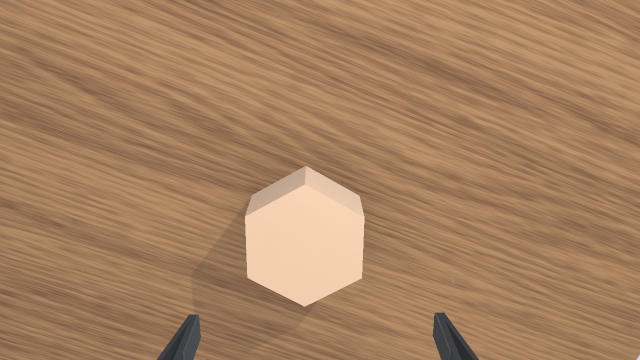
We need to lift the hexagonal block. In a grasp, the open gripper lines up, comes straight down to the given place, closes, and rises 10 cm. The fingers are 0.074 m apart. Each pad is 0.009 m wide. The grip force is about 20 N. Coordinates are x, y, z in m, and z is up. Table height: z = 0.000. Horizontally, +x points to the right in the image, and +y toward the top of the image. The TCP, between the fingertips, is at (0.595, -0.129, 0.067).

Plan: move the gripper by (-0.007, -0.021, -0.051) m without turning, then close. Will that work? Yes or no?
No
